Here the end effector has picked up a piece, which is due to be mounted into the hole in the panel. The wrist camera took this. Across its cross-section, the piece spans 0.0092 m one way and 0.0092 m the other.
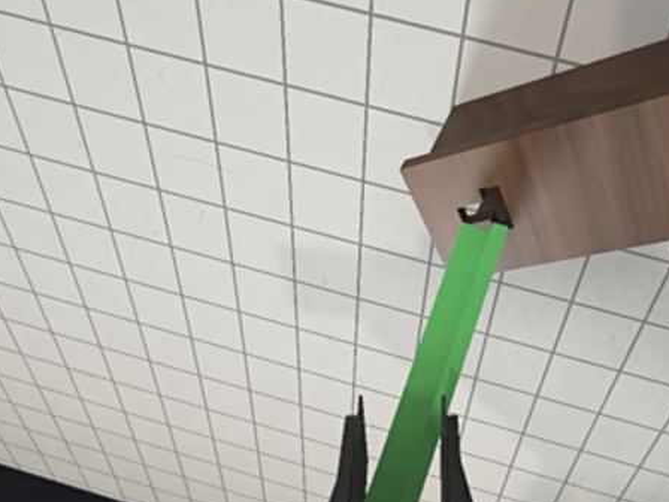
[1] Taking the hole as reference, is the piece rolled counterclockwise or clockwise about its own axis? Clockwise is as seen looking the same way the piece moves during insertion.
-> Clockwise
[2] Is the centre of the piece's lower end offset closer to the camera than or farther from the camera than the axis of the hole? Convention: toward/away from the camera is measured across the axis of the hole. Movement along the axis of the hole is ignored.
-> Farther
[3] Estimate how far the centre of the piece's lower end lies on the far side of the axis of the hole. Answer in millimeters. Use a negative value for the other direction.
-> +1.3
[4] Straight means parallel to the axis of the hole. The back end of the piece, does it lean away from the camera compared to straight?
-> Yes
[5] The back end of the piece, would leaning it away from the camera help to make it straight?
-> No
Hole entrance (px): [482, 212]
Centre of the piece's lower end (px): [483, 231]
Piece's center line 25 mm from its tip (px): [447, 336]
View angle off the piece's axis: 56°
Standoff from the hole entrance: 4.2 mm
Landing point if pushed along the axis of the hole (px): [487, 219]
